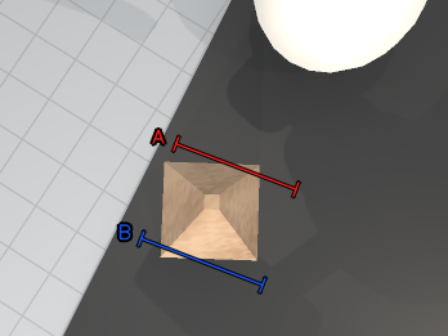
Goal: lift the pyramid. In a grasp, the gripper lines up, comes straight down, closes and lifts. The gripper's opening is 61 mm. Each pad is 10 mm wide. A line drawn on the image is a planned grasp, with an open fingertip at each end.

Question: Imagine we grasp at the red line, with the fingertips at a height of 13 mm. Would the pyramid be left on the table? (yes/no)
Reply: yes
